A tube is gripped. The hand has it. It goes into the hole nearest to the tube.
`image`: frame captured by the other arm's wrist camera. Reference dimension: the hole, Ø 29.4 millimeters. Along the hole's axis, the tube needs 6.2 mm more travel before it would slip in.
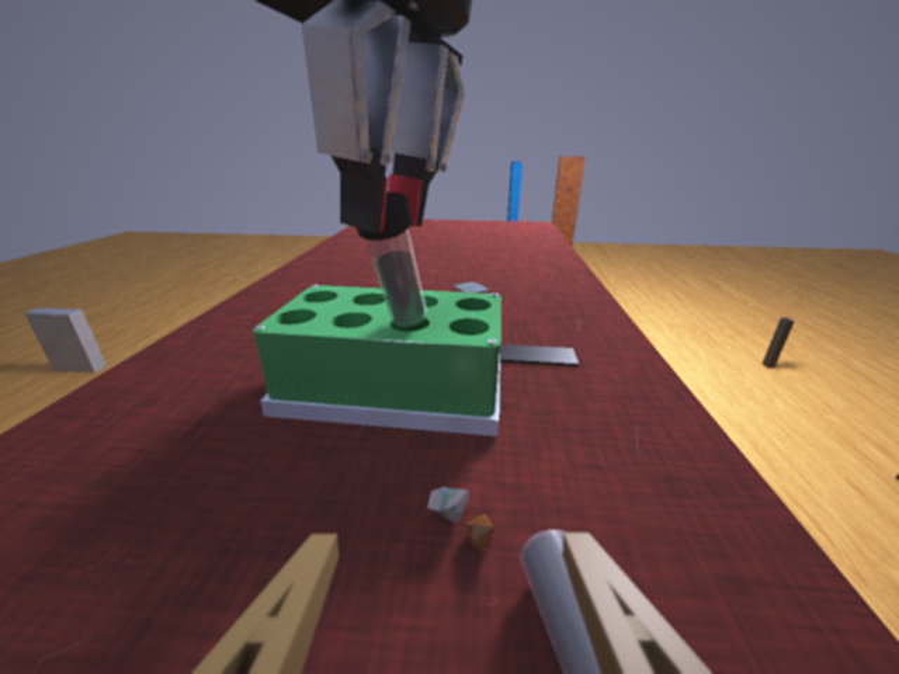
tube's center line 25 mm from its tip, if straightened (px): (407,281)
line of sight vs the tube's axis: 51°
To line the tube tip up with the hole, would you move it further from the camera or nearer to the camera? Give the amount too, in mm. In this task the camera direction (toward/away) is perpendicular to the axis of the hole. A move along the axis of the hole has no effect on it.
Can't tell exactly from this view: somewhere between 3.0 mm nearer and 8.0 mm further. A closer look or another angle would help.
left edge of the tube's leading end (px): (392,318)
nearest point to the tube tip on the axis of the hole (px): (409,315)
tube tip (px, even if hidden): (409,315)
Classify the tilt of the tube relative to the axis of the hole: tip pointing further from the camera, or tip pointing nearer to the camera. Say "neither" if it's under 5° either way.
further
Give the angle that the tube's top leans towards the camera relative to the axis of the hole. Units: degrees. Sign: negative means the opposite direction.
16
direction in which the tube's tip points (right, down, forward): [0.14, 0.72, 0.68]
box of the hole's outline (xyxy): [389, 315, 429, 331]
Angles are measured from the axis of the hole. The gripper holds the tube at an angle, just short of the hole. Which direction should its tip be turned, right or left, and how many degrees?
Left, 10 degrees
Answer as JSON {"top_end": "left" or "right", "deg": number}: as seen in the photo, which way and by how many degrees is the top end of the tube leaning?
{"top_end": "left", "deg": 10}
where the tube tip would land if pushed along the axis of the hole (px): (409,323)
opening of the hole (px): (409,323)
